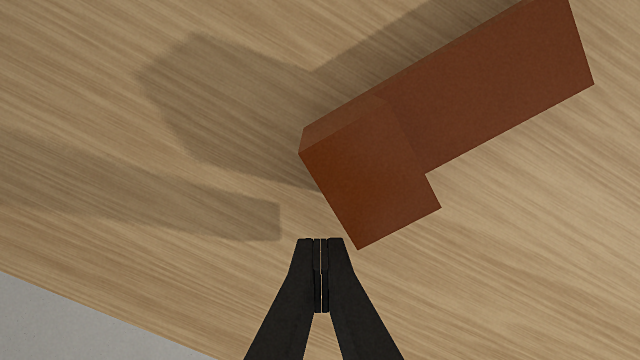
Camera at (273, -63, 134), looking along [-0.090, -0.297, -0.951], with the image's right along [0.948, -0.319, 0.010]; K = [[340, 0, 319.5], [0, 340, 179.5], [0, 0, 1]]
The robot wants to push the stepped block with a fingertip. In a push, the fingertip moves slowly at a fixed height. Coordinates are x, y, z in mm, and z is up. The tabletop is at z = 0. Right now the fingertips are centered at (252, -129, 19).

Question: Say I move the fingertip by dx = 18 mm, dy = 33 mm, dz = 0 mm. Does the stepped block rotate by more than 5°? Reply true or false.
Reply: true
